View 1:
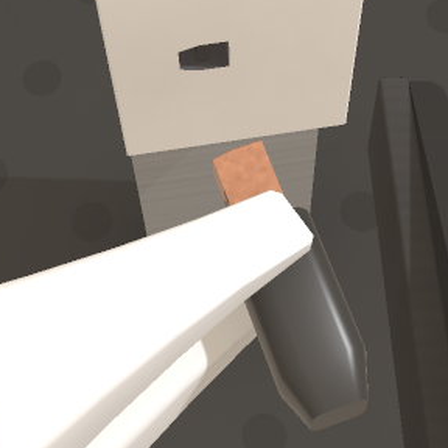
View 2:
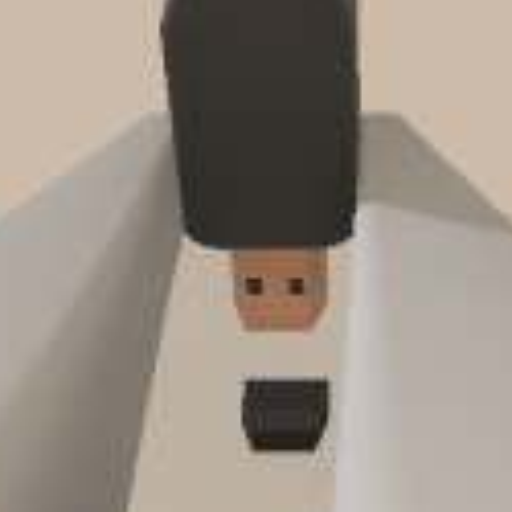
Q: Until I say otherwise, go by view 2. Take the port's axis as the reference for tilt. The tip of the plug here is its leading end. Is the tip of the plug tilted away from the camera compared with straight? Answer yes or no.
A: no

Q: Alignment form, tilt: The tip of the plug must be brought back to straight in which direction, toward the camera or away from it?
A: The tip must be brought back 11° away from the camera.

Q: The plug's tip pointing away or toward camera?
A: toward

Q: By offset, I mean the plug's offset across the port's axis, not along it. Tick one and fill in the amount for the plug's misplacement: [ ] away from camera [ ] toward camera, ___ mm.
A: Away from camera, 2 mm

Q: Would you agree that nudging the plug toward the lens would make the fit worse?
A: No

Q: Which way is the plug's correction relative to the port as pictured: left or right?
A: Left

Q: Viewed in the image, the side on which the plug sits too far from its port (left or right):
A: Right
